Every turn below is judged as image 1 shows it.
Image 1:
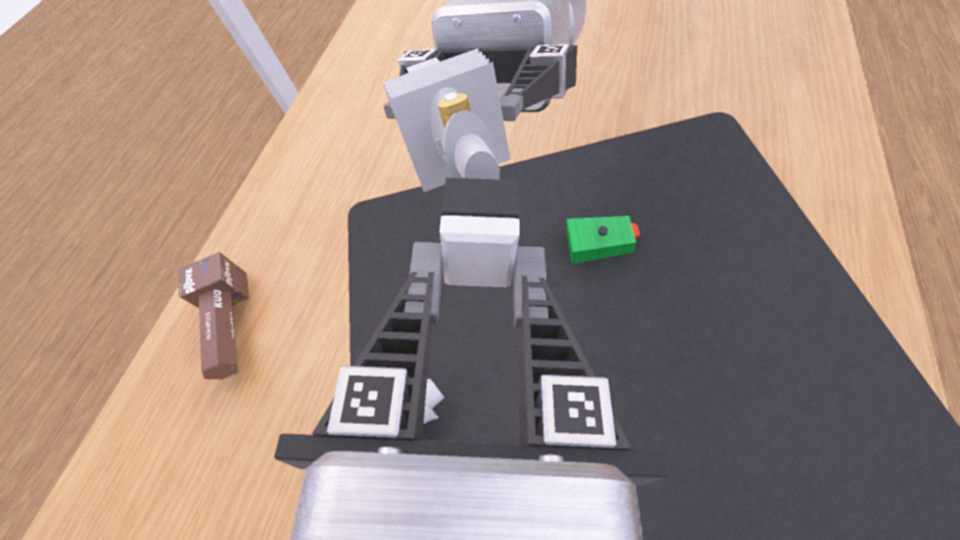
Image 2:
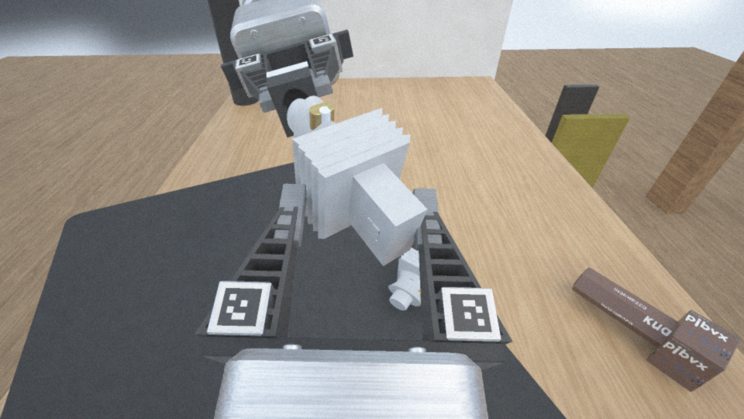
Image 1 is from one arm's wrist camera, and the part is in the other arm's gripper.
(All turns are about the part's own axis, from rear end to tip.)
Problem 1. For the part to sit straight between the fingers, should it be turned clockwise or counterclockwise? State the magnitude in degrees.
5 deg clockwise
